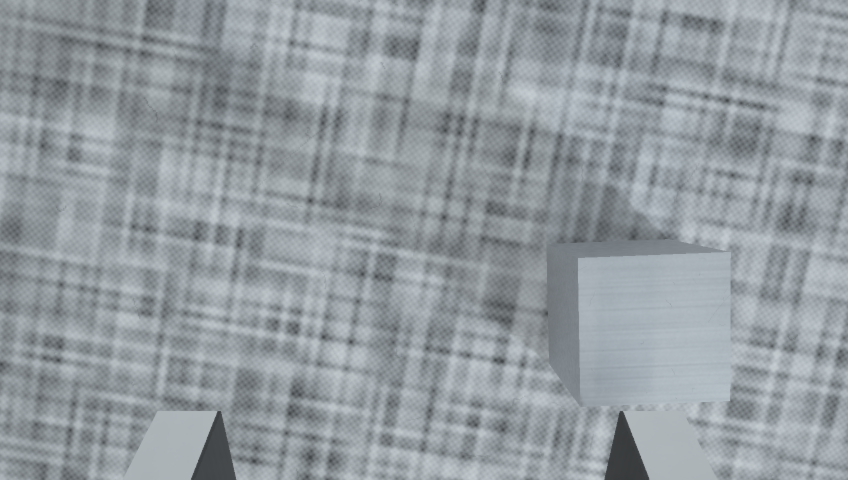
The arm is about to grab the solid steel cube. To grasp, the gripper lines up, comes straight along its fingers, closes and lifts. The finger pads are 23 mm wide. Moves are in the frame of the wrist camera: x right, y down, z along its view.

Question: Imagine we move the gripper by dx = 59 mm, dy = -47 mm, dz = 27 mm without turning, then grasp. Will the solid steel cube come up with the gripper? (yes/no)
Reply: yes

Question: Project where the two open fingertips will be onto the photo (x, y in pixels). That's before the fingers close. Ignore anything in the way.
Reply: (475, 242) and (795, 243)
